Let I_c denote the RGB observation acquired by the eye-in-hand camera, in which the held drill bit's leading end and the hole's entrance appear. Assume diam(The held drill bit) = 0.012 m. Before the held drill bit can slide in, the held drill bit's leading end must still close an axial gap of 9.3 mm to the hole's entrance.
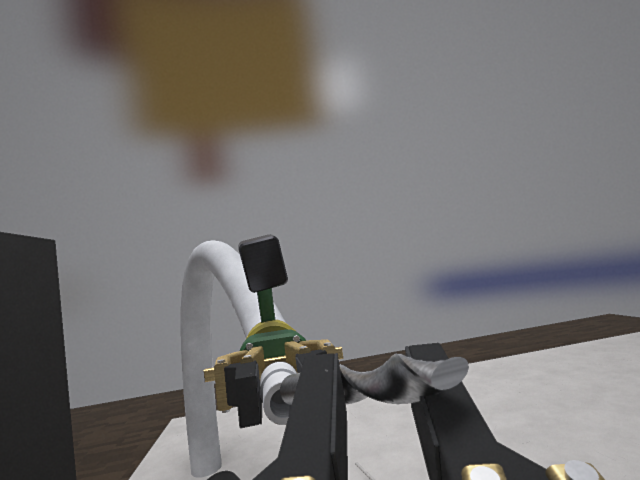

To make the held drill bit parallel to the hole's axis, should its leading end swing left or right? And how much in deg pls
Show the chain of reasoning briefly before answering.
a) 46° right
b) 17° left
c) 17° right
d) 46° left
Leading end at (292, 389)
50 mm back along its center line: (352, 383)
If it were straight, that would be at (306, 429)
The difference has a component of 47.8 px right
At about 3.32 px/mm, that's 47.8 / 3.32 = 14.4 mm
Its back end leans asin(14.4 / 50) = 17° that way, so its leading end points left
Answer: c
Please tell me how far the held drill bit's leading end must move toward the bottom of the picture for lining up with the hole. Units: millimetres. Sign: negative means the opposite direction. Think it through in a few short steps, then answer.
Leading end at (292, 389), hole at (283, 403)
Gap along the axis ≈ 9.3 mm
Pushed straight in, it lands at (290, 384)
Its miss has a component of 17.9 px toward the top of the picture
Scale that way ≈ 2.4 px/mm
Offset = 17.9 / 2.4 = 7.5 mm
Answer: 7.5
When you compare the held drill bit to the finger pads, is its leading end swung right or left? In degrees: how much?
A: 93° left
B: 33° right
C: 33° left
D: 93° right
C
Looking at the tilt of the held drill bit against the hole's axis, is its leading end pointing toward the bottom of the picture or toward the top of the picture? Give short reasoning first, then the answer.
Leading end at (292, 389)
50 mm back along its center line: (352, 383)
If it were straight, that would be at (306, 429)
The difference has a component of 40.8 px toward the top of the picture
At about 3.59 px/mm, that's 40.8 / 3.59 = 11.4 mm
Its back end leans asin(11.4 / 50) = 13° that way, so its leading end points toward the bottom of the picture
Answer: Down
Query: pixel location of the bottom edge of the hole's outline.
(283, 418)
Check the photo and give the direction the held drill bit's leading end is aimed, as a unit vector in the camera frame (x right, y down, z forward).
[-0.43, 0.38, 0.82]
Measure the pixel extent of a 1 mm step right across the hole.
2.3
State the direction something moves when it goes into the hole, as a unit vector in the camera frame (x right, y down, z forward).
[-0.15, 0.17, 0.97]
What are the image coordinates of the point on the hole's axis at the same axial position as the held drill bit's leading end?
(285, 408)
